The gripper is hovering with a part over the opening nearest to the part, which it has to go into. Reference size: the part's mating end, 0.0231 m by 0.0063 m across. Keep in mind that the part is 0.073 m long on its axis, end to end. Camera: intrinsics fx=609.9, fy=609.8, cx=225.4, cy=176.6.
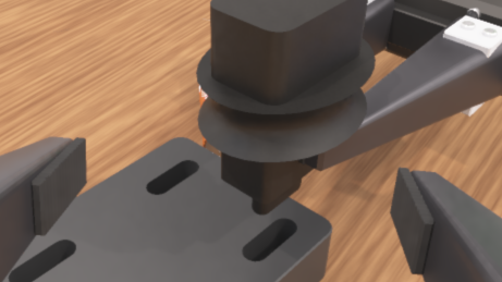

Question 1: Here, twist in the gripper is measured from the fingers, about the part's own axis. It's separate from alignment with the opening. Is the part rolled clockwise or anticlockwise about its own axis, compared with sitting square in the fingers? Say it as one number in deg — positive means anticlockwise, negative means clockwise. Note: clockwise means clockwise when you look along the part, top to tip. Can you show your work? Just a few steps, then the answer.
Across its tip, its midline runs from (270, 193) to (283, 201)
Square in the fingers, that would run from (270, 193) to (283, 201)
So it's rolled about 0°
Answer: 0
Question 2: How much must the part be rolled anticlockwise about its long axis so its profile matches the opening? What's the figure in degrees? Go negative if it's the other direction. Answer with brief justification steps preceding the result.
Across its tip, its midline runs from (270, 193) to (283, 201)
Matched to the opening, that would run from (270, 193) to (283, 201)
So it's rolled about 0°
Answer: 0
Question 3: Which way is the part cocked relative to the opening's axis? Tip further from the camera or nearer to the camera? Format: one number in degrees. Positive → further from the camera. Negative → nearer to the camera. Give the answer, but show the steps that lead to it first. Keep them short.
If it were straight, the part would be seen about 48° from end-on
It's seen about 48° from end-on
Its top leans 48 - 48 = 0°
Answer: 0
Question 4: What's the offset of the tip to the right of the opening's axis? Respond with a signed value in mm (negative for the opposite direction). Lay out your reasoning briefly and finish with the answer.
Tip at (276, 197), opening at (270, 239)
Gap along the axis ≈ 21.5 mm
Pushed straight in, it lands at (273, 240)
Its miss has a component of 3.5 px to the right
Scale that way ≈ 2.73 px/mm
Offset = 3.5 / 2.73 = 1.3 mm
Answer: 1.3
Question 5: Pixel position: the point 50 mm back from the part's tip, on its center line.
(286, 70)
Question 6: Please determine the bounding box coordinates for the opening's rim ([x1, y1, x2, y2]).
[242, 218, 297, 261]
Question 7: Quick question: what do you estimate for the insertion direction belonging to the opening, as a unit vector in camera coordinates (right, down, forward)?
[0.00, 0.76, 0.65]
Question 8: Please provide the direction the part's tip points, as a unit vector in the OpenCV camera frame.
[0.00, 0.76, 0.65]
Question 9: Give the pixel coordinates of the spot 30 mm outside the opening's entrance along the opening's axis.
(274, 177)
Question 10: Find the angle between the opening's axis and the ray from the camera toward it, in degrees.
44 deg
